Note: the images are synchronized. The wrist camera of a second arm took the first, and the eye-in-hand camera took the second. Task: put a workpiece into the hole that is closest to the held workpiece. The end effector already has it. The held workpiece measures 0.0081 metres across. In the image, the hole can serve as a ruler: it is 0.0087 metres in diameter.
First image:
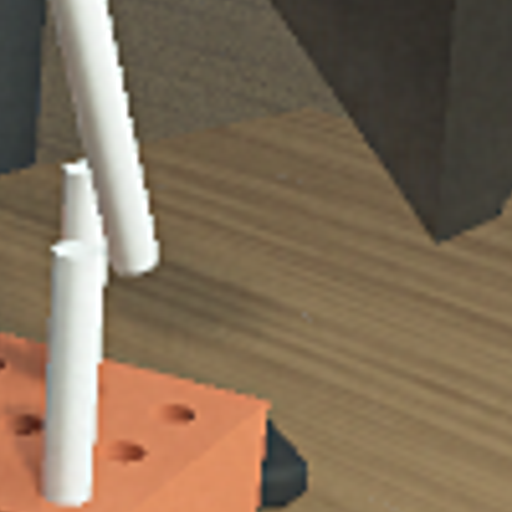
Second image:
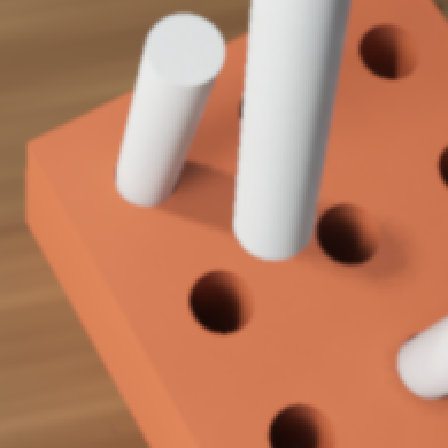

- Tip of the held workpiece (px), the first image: (134, 261)
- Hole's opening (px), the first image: (120, 451)
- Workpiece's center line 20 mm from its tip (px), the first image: (112, 160)
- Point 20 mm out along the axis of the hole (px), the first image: (128, 342)
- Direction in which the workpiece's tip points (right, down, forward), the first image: [0.18, 0.70, 0.69]
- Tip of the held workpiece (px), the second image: (273, 231)
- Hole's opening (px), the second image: (221, 302)
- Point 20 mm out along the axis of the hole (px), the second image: (247, 264)
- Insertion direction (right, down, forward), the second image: [0.00, 0.34, 0.94]
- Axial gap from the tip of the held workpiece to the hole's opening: 0.0344 m
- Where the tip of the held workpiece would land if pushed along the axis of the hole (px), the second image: (222, 302)
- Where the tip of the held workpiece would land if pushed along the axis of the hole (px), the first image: (120, 451)
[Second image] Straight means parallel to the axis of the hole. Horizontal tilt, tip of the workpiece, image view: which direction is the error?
Right
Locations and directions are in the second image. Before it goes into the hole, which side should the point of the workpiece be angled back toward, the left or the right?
It should be angled back toward the left.
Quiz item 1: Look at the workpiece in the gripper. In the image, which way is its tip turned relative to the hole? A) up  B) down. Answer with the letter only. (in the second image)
B
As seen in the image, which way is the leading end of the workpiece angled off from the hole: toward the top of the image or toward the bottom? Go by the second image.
bottom
